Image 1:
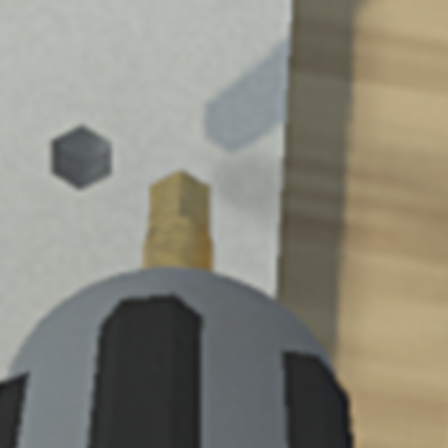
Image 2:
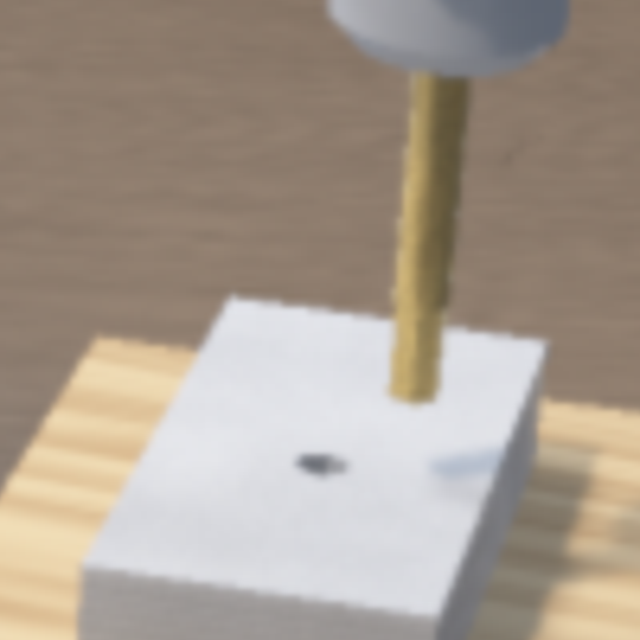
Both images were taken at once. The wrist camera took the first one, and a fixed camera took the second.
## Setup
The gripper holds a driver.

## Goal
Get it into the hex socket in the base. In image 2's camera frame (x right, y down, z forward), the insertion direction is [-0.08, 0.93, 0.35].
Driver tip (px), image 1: x=180, y=199
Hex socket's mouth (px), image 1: x=81, y=157
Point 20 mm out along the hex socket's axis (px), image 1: x=67, y=255
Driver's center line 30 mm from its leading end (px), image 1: x=174, y=367
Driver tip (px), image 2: x=413, y=396
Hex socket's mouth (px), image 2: x=323, y=464
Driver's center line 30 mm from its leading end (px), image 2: x=440, y=108
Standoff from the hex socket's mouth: 8 mm
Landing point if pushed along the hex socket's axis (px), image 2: x=406, y=476
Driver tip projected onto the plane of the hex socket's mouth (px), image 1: x=181, y=160
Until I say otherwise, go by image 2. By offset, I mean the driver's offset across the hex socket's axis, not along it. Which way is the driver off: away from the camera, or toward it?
toward
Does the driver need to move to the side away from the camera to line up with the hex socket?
Yes
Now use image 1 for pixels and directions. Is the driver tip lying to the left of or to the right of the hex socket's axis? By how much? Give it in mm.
Right, 8 mm
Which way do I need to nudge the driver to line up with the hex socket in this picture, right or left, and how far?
Left, 8 mm
